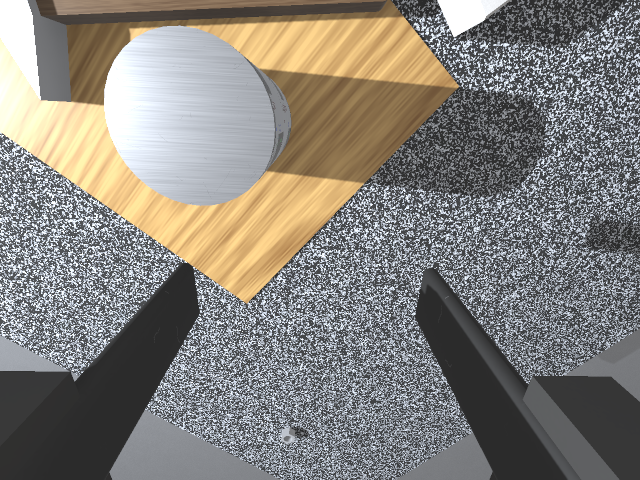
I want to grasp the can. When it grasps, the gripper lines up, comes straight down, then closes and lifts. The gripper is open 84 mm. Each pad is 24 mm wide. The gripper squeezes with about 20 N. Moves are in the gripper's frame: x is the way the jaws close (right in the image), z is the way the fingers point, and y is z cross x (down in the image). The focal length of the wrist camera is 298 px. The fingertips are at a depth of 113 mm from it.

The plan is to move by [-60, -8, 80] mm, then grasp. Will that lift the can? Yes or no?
No
